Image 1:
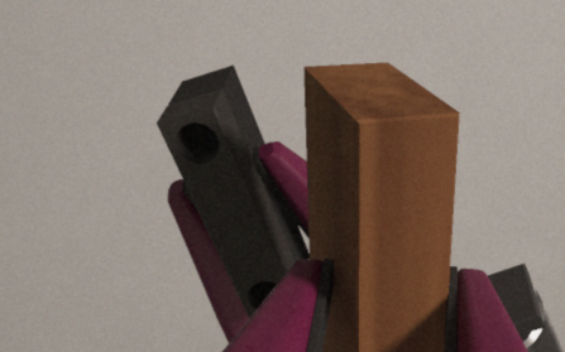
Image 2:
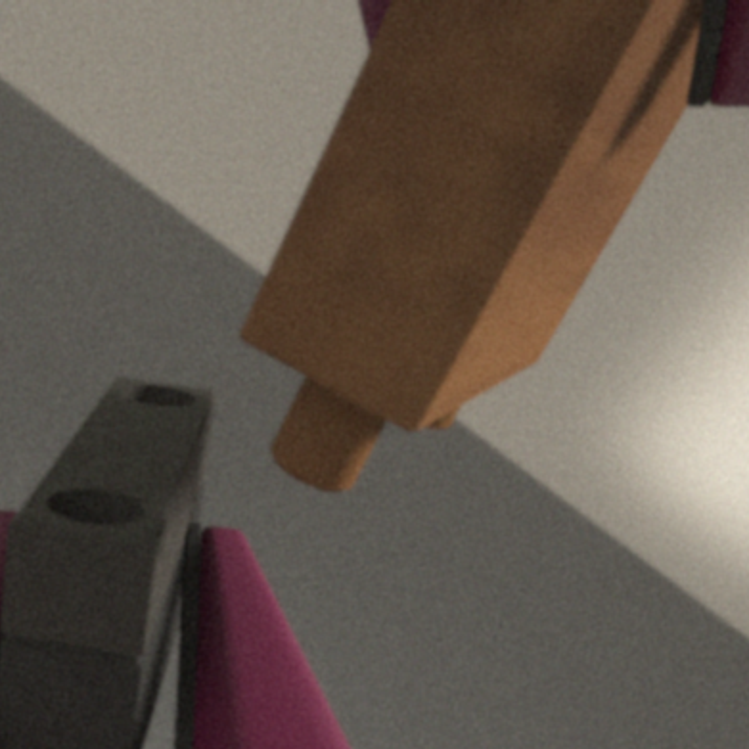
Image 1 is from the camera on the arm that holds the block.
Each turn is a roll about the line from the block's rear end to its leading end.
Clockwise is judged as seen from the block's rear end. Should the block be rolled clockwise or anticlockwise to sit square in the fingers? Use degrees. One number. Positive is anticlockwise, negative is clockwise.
-1

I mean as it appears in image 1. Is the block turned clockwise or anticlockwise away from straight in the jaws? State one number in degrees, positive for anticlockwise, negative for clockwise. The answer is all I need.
1

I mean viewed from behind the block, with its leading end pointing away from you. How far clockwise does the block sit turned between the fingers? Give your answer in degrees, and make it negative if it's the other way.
-1
